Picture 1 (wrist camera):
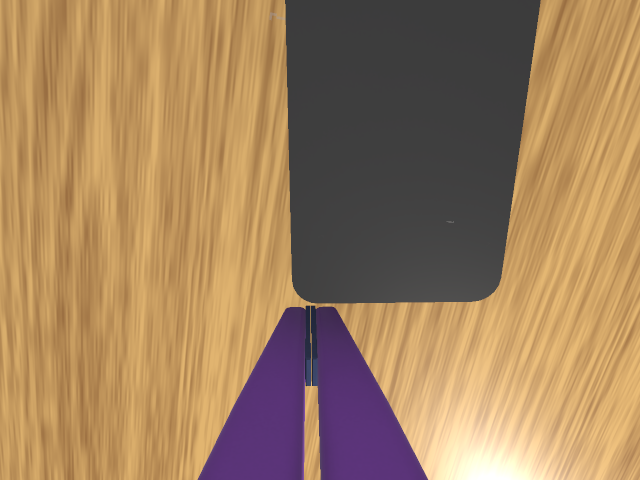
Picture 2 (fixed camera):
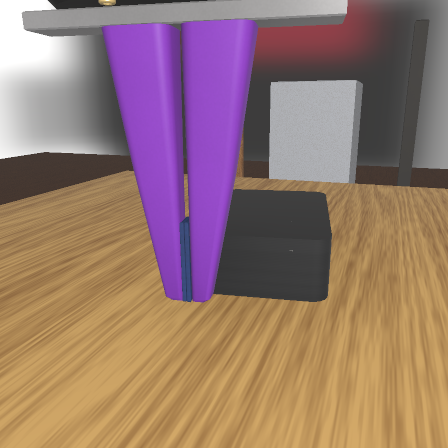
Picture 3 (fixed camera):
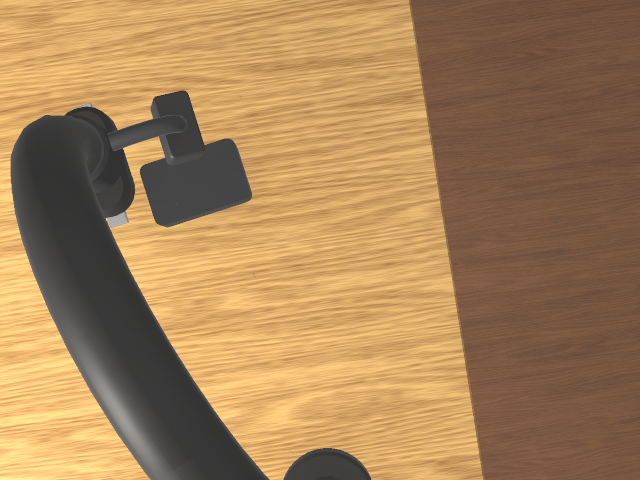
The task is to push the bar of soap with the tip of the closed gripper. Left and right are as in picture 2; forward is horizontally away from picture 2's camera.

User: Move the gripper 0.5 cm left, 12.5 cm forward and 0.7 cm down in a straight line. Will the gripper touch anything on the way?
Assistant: Yes
